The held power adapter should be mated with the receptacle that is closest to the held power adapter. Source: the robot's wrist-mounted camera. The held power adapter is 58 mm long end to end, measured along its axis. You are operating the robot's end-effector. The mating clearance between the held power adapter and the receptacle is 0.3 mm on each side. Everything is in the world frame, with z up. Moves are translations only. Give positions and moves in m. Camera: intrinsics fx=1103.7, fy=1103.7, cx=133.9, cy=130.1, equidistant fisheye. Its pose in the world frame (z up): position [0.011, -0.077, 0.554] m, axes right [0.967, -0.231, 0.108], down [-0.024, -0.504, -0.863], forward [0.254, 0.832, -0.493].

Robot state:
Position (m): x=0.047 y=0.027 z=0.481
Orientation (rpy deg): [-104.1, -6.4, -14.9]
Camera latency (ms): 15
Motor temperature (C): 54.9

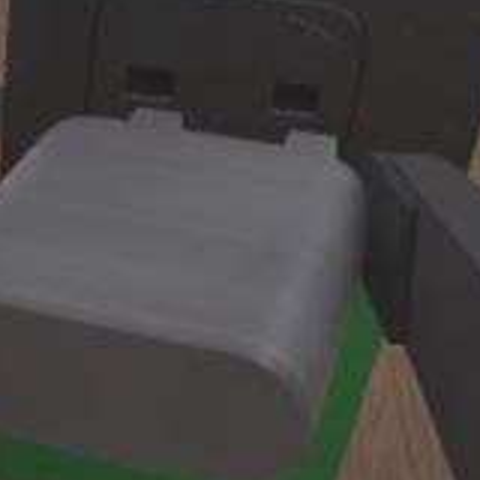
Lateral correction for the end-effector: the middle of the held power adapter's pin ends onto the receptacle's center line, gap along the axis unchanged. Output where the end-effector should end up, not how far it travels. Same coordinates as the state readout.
x=0.046 y=0.027 z=0.482
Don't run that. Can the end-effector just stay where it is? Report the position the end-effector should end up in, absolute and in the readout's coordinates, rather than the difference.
x=0.047 y=0.027 z=0.481
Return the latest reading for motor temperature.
54.9 C
